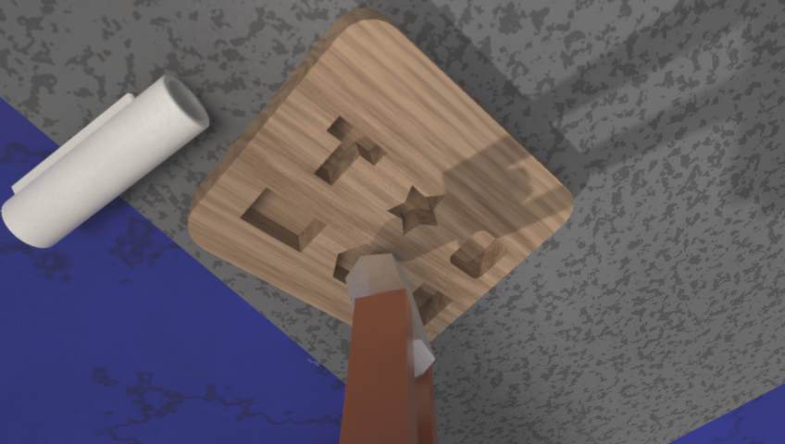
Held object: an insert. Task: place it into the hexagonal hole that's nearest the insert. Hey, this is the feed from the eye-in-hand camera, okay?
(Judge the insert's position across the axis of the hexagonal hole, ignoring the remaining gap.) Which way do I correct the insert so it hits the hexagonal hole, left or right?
left
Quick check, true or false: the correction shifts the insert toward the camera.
False
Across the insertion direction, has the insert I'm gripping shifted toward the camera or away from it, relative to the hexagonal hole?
It has shifted toward the camera.
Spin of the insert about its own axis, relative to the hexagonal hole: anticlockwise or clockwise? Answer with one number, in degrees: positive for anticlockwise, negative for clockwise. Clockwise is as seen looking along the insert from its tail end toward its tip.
-19
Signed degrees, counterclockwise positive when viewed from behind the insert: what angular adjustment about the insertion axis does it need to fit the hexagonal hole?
+19
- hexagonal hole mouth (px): (360,266)
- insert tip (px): (375,275)
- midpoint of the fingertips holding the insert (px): (395,327)
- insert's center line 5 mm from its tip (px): (378,287)
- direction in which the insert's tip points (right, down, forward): [-0.21, -0.56, 0.80]
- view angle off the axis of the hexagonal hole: 40 deg
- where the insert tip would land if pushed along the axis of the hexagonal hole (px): (369,255)
